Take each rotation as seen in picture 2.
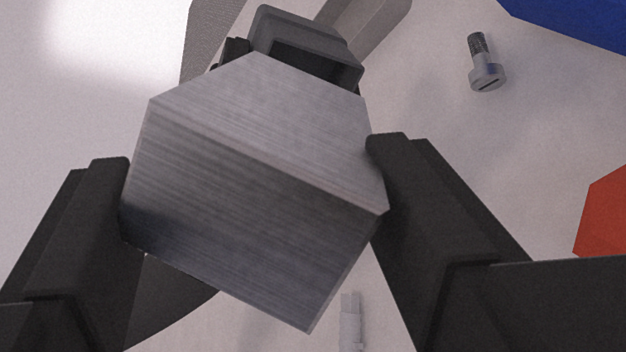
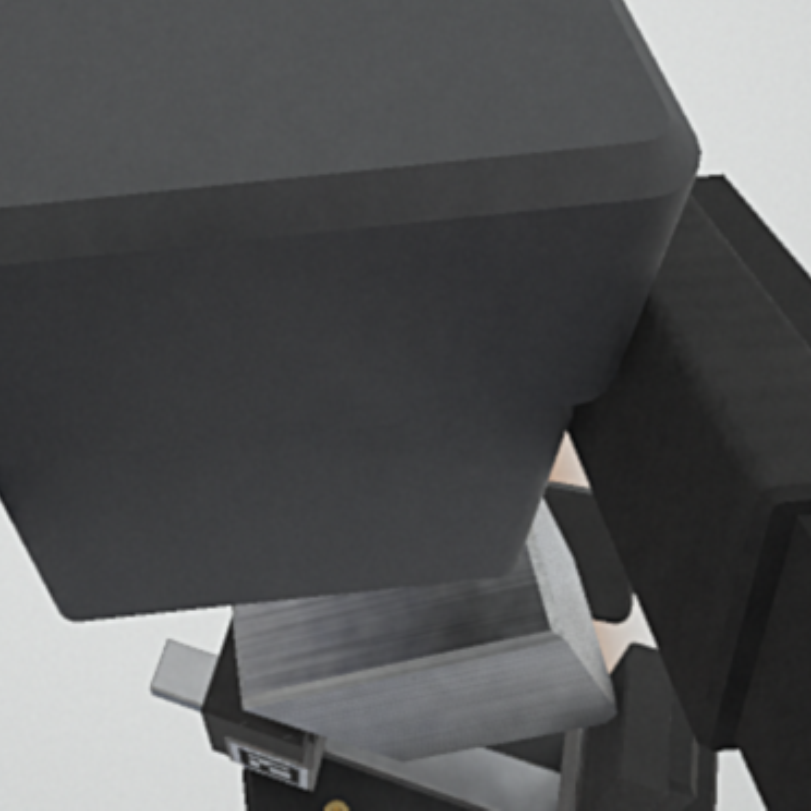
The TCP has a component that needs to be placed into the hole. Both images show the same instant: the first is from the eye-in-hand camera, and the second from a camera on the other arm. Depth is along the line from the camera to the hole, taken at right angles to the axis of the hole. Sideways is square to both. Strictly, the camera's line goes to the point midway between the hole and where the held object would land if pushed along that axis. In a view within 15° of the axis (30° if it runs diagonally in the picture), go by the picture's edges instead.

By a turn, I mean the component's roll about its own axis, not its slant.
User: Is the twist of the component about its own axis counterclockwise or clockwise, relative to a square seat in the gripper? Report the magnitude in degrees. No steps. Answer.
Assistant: counterclockwise, 26.5°

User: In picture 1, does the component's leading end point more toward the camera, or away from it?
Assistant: away
